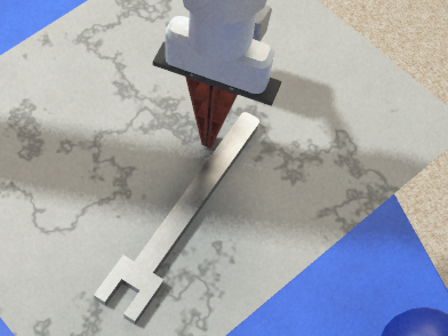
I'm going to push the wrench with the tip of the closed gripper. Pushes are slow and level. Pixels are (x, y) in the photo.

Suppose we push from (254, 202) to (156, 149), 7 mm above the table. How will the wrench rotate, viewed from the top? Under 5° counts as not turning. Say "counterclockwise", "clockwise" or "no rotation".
counterclockwise

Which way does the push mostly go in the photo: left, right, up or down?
left
